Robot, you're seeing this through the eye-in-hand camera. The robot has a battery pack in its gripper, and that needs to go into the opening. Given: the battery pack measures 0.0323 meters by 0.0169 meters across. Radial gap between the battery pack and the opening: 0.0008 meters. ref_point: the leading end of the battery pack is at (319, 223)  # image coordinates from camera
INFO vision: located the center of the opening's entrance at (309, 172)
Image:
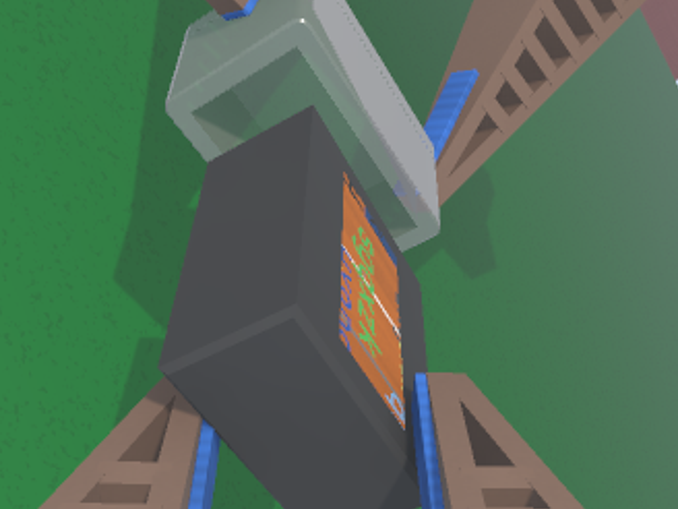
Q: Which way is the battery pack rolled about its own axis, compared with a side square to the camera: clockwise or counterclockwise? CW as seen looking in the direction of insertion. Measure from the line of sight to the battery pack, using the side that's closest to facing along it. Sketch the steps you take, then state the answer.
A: Across its leading end, its midline runs from (275, 245) to (365, 200)
Square to the camera, that would run from (267, 219) to (371, 226)
So it's rolled about 33° counterclockwise
=> Counterclockwise

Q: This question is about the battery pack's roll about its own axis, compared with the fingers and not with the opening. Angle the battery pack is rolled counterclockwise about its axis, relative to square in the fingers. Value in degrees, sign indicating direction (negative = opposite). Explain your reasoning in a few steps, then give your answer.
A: Across its leading end, its midline runs from (275, 245) to (365, 200)
Square in the fingers, that would run from (267, 221) to (371, 225)
So it's rolled about 31° counterclockwise
=> 31

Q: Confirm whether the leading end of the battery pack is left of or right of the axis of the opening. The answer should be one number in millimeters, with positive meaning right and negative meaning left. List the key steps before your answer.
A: Leading end at (319, 223), opening at (309, 172)
Gap along the axis ≈ 9.0 mm
Pushed straight in, it lands at (322, 188)
Its miss has a component of 13.6 px right
Scale that way ≈ 6.6 px/mm
Offset = 13.6 / 6.6 = 2.1 mm
=> 2.1

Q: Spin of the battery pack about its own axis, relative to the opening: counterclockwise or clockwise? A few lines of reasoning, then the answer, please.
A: Across its leading end, its midline runs from (275, 245) to (365, 200)
Matched to the opening, that would run from (277, 247) to (364, 198)
So it's rolled about 3° clockwise
=> Clockwise

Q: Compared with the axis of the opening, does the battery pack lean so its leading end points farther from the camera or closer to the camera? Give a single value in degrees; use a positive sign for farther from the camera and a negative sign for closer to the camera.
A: 4

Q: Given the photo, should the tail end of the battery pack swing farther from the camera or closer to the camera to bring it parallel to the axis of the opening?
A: Farther

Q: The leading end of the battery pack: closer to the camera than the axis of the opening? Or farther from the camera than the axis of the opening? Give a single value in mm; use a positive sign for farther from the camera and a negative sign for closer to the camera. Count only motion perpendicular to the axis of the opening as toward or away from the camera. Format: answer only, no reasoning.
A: 2.5

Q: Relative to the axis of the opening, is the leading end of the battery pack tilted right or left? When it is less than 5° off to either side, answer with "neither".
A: neither

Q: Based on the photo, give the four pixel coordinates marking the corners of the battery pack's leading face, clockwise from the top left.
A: (217, 161), (311, 109), (413, 279), (327, 318)

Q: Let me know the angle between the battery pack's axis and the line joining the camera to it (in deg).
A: 31

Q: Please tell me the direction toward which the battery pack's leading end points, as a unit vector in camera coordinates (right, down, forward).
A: [0.01, -0.70, 0.72]
